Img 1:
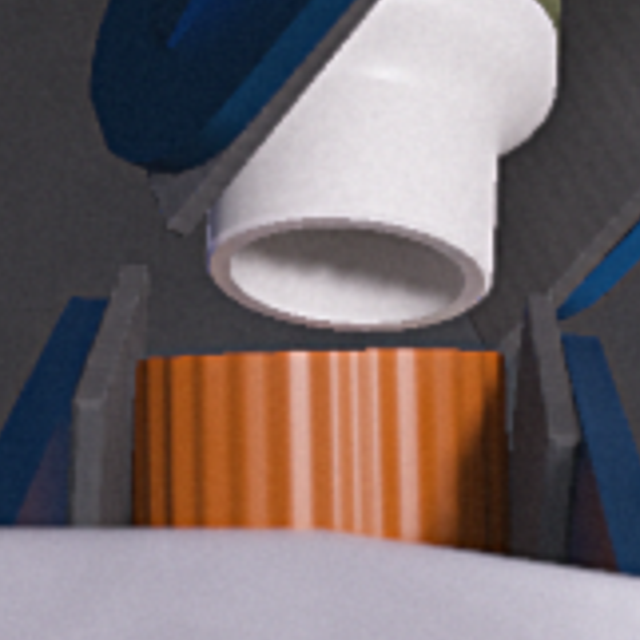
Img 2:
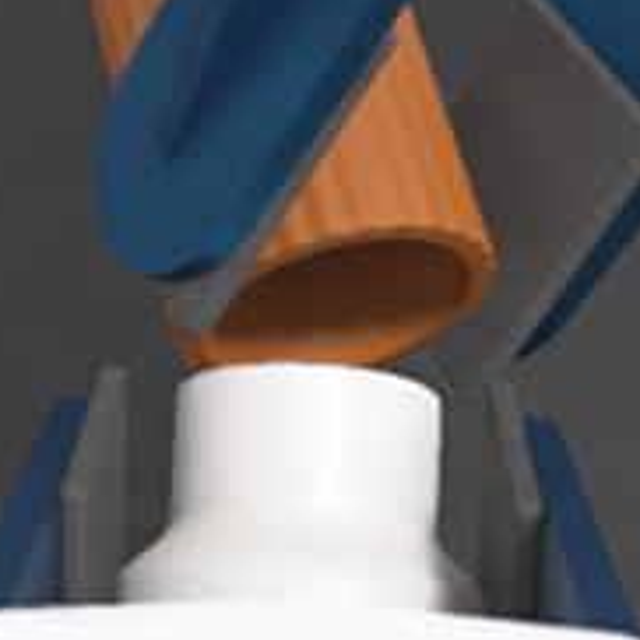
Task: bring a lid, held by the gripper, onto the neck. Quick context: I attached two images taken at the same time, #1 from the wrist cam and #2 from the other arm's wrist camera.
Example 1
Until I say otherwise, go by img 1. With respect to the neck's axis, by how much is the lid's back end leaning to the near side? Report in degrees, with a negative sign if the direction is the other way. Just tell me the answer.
-20.1
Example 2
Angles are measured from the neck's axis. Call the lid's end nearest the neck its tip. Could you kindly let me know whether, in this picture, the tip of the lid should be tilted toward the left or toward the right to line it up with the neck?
The tip should be tilted toward the right.
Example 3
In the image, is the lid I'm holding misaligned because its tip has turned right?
No
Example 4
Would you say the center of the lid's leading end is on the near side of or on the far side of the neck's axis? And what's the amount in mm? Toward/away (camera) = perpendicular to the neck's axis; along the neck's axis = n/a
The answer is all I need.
Near side, 1 mm
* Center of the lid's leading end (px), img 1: (317,358)
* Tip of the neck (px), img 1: (347,277)
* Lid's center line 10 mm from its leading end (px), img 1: (320,511)
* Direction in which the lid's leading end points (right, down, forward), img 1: [-0.02, -0.99, 0.13]
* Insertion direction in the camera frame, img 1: [0.07, -0.89, 0.46]
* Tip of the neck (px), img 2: (309,394)
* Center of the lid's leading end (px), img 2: (338,311)
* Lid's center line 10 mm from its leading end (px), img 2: (305,199)
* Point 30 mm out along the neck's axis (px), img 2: (328,18)
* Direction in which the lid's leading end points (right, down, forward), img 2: [0.26, 0.84, -0.48]
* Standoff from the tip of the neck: 6 mm
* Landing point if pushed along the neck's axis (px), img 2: (335,396)
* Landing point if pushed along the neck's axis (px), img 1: (324,268)
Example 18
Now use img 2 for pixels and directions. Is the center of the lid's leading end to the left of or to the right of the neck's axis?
Right
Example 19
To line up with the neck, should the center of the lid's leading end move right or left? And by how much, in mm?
Left, 2 mm
